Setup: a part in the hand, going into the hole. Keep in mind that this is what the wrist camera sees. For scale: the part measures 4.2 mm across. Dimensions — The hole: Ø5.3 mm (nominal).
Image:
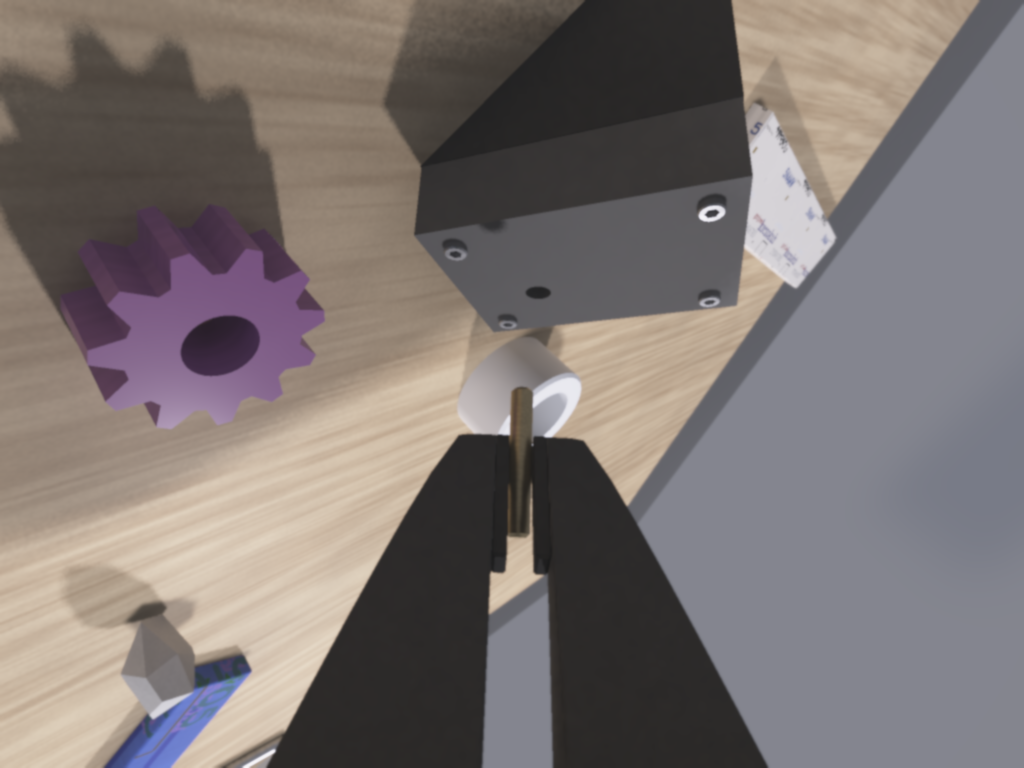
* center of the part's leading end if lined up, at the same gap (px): (535, 394)
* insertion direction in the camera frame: [0.04, -0.95, 0.32]
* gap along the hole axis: 21.8 mm

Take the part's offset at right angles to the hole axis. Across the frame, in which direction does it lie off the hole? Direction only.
left

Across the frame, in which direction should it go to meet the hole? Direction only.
right
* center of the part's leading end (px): (522, 389)
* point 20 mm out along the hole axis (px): (536, 385)
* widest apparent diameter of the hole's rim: 26 px
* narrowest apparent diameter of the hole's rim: 13 px

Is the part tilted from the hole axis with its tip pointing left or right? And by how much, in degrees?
0 degrees
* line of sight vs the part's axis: 71 degrees
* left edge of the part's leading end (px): (514, 389)
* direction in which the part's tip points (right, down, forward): [0.04, -0.95, 0.32]

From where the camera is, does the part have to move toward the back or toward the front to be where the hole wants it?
back

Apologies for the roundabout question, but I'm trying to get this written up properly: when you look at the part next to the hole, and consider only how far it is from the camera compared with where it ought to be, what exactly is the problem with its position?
It's too close to the camera
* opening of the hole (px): (538, 292)
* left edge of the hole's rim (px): (525, 292)
